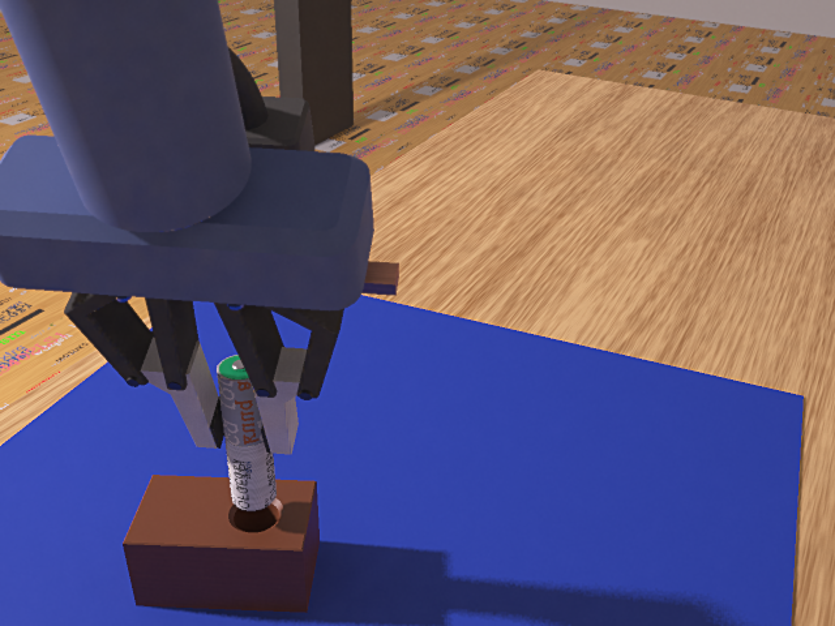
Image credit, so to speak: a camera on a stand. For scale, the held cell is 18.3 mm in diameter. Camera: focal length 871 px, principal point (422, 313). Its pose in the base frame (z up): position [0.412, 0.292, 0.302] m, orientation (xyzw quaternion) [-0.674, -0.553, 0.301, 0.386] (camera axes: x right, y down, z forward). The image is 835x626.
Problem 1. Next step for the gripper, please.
It's lined up and straight, so push it straight in.
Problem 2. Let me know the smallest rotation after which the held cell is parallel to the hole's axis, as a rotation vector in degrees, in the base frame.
[0, 0, 0]
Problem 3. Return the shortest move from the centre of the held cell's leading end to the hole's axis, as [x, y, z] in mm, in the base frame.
[-0.2, -0.1, 0.0]
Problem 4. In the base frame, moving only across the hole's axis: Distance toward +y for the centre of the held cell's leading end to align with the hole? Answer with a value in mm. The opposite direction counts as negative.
0
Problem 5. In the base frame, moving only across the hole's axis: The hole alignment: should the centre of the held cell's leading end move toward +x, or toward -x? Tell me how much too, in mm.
0 mm
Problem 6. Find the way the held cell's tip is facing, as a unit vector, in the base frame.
[0.01, 0.00, -1.00]
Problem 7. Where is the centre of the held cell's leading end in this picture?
(254, 495)
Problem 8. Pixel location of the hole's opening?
(256, 512)
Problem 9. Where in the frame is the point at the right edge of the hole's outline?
(278, 509)
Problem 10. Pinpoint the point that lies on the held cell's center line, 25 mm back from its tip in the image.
(249, 449)
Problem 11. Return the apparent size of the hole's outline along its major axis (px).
46
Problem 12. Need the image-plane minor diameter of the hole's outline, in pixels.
31
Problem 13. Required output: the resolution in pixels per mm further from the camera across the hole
1.7
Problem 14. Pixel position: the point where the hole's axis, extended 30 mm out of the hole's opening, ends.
(250, 458)
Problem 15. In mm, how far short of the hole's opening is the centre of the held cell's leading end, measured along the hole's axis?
10 mm
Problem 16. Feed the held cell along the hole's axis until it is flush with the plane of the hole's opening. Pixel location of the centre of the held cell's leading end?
(256, 513)
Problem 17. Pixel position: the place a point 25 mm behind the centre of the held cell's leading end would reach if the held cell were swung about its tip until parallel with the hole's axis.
(249, 449)
